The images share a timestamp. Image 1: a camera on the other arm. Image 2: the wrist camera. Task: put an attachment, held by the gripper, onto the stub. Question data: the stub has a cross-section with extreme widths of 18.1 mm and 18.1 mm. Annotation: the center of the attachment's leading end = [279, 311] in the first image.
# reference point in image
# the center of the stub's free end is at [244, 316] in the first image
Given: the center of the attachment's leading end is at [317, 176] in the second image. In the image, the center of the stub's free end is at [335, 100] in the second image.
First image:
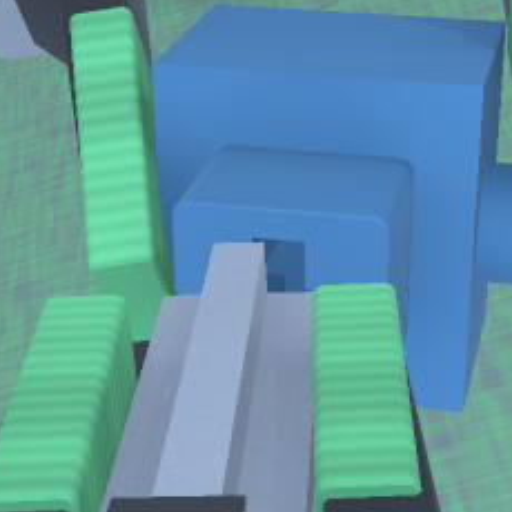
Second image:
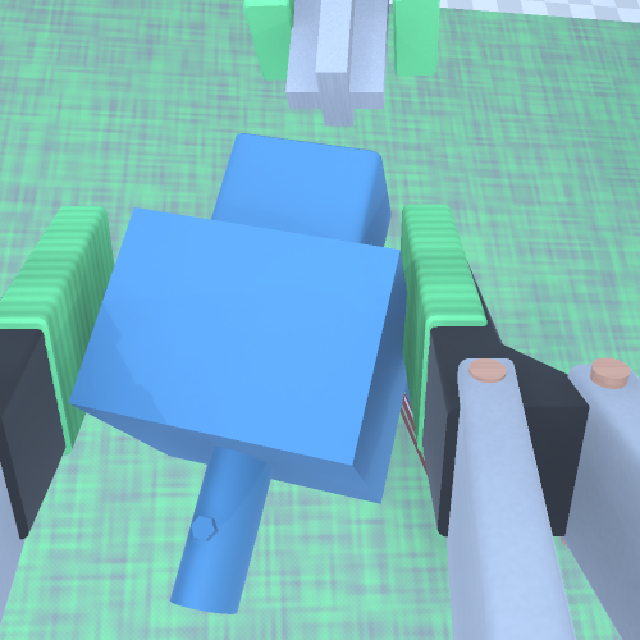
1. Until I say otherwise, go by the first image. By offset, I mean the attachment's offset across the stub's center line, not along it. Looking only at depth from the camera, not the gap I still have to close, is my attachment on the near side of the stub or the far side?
It's on the far side.
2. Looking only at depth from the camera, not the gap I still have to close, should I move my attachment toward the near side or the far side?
Toward the near side.
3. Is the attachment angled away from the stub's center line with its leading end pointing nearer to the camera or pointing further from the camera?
further
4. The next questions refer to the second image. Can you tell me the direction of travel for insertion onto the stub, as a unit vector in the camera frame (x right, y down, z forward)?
[0.07, -0.94, 0.34]
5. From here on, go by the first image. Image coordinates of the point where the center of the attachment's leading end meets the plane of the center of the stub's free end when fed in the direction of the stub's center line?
[273, 359]
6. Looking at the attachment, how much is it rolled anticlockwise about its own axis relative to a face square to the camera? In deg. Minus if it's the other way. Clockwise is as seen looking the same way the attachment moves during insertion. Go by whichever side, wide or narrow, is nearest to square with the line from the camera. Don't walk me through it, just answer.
-25
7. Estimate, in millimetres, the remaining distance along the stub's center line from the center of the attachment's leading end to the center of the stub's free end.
13.1 mm
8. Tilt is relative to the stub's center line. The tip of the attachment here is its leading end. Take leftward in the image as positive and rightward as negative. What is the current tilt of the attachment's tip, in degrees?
9°
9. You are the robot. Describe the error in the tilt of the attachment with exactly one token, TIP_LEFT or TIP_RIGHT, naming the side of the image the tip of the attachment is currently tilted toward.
TIP_LEFT
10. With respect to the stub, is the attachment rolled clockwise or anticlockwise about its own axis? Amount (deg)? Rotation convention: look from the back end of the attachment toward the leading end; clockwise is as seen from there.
anticlockwise, 3°
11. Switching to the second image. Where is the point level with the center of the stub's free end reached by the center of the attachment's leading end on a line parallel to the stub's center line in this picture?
[322, 116]
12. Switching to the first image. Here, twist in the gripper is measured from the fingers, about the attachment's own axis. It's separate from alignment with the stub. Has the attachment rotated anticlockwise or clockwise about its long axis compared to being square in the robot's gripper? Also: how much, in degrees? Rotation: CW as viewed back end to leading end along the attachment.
anticlockwise, 9°
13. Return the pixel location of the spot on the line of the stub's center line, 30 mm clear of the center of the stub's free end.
[261, 219]
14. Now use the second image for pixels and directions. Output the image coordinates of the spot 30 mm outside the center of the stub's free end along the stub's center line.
[324, 248]
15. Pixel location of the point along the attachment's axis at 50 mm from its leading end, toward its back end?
[249, 435]
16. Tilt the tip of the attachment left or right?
Left
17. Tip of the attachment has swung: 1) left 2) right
2
